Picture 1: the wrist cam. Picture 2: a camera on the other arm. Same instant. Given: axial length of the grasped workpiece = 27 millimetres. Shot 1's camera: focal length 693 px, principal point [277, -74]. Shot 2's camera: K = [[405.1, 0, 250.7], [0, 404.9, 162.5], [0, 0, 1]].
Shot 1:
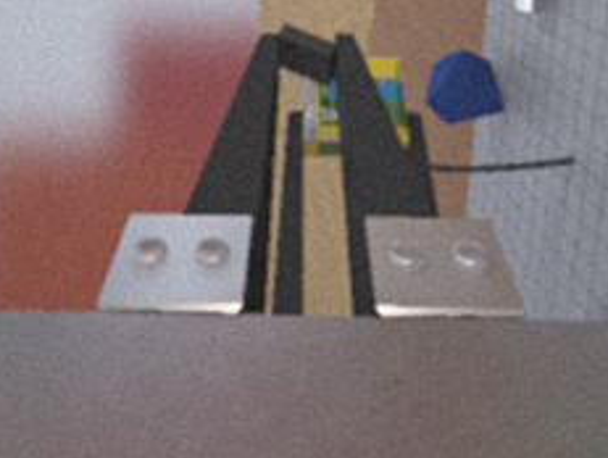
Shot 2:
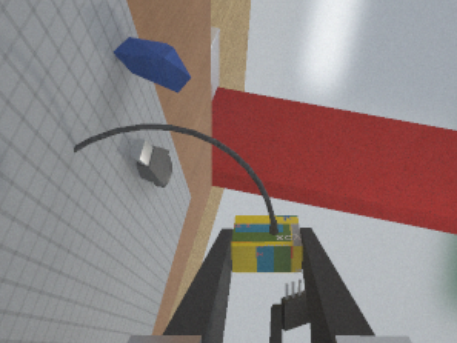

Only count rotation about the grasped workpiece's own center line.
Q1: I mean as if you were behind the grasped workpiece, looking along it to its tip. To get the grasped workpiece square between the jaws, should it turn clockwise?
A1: No

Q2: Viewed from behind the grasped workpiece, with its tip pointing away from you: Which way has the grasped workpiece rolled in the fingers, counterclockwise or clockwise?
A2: Clockwise

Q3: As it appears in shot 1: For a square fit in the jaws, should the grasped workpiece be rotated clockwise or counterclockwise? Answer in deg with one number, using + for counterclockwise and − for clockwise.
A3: 24
